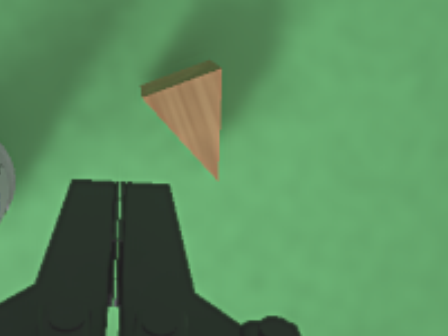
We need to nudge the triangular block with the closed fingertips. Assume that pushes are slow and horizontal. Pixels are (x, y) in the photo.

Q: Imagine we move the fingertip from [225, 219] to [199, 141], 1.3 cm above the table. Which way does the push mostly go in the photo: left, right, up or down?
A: up

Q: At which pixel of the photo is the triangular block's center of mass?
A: [189, 108]

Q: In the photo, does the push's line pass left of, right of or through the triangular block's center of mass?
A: Through it

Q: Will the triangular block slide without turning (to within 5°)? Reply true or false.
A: true
